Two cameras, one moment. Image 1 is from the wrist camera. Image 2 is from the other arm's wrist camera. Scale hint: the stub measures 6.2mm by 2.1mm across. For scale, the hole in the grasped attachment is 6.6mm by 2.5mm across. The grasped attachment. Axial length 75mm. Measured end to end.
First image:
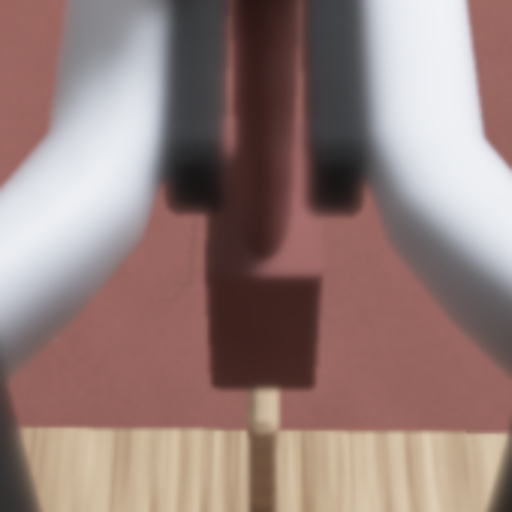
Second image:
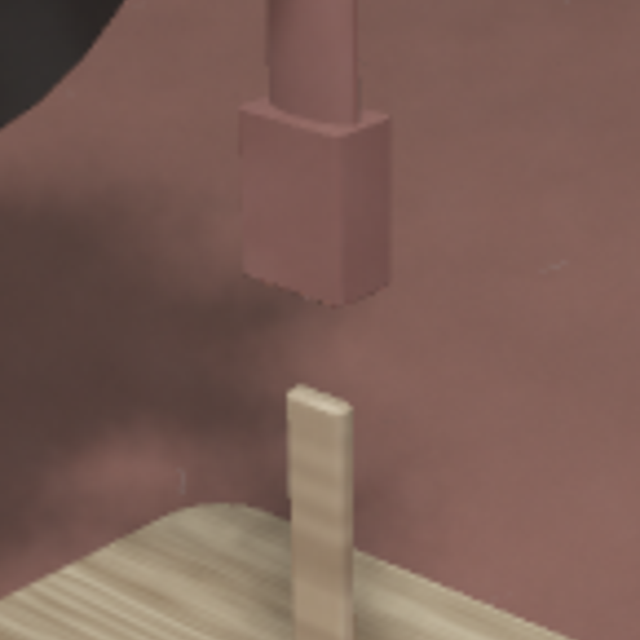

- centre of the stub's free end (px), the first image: (263, 386)
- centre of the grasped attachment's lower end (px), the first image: (263, 313)
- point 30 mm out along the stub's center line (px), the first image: (264, 131)
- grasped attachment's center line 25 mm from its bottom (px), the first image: (264, 72)
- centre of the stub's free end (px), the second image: (319, 395)
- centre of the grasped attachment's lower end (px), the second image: (317, 281)
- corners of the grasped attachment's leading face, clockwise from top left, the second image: (241, 276), (295, 253), (392, 286), (339, 310)
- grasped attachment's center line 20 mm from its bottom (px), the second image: (312, 32)
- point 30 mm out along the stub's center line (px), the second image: (312, 34)
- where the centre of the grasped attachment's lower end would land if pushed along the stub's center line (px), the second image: (319, 395)
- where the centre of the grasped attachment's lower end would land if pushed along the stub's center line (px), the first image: (263, 386)

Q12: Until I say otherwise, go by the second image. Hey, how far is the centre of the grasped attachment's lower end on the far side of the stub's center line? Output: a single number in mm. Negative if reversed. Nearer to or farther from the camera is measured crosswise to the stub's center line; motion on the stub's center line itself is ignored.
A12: 0
